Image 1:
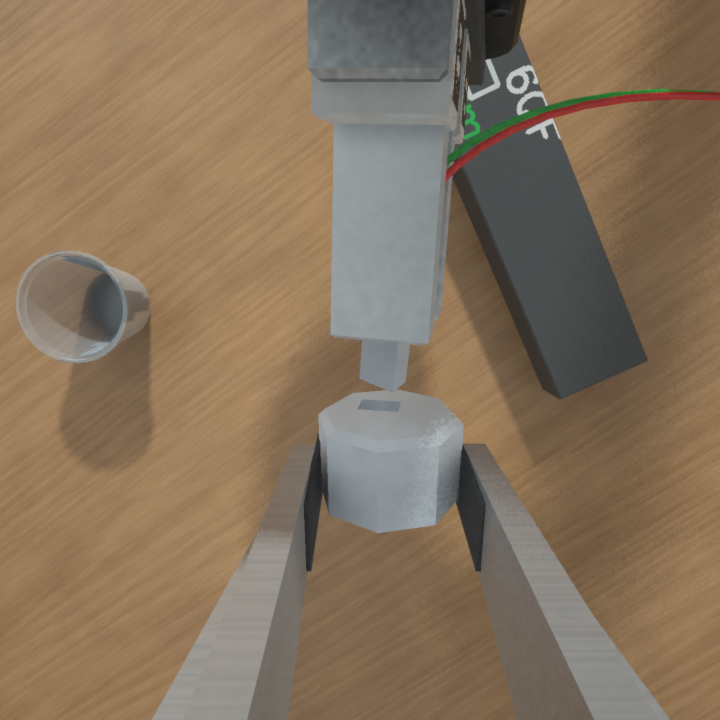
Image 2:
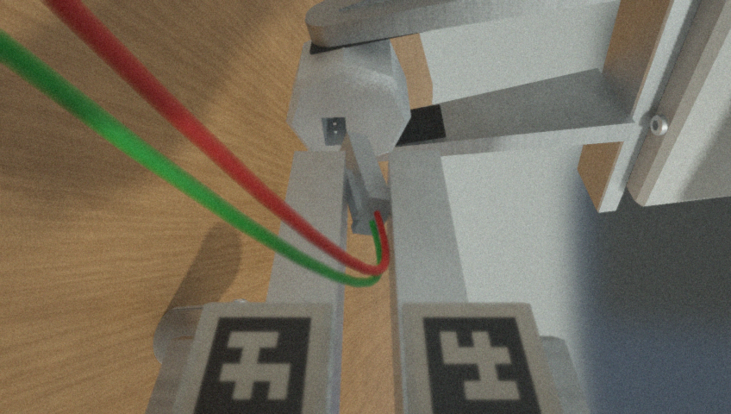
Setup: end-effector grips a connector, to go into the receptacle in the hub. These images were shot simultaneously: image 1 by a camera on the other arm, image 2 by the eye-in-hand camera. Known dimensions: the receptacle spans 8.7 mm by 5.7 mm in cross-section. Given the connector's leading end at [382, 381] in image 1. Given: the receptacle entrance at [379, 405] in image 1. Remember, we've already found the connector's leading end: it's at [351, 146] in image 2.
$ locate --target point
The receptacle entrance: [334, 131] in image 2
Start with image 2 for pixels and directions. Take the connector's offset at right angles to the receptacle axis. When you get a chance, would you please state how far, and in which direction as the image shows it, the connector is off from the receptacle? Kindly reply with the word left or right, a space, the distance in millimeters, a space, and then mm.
right 4 mm

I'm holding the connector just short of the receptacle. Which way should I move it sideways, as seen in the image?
Left.

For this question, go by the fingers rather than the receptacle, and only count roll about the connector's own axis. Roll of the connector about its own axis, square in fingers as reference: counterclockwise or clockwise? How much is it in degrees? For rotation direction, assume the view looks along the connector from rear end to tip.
Clockwise, 21.5 degrees

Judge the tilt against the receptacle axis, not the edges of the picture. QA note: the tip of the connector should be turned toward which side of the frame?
Right

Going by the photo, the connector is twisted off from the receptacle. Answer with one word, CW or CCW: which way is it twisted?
CW

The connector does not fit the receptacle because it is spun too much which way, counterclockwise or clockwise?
clockwise

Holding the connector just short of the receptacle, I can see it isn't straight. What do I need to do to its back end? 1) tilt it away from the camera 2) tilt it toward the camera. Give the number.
1

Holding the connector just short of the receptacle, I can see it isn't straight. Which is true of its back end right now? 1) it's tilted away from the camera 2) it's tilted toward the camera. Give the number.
2

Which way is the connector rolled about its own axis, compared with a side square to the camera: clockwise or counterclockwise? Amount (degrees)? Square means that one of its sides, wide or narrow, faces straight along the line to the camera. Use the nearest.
Clockwise, 34.9 degrees

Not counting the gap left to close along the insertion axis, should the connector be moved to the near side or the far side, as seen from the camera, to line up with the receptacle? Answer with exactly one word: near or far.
far

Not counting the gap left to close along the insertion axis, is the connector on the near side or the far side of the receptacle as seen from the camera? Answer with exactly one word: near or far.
near
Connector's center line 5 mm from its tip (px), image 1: [384, 360]
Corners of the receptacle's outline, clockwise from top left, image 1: [362, 399], [401, 401], [398, 411], [357, 409]
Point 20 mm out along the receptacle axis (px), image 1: [380, 314]
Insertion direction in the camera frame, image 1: [0.00, 0.95, 0.32]
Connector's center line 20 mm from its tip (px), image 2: [369, 203]
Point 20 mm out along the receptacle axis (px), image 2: [330, 191]
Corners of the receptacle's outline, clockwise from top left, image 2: [321, 117], [345, 117], [347, 145], [325, 145]
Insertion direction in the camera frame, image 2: [-0.01, -0.76, 0.65]
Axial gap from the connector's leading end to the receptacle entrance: 7 mm
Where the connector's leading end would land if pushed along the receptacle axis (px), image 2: [351, 127]
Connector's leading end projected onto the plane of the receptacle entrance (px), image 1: [382, 413]

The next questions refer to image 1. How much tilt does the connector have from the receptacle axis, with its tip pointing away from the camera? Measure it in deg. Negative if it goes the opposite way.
12.7
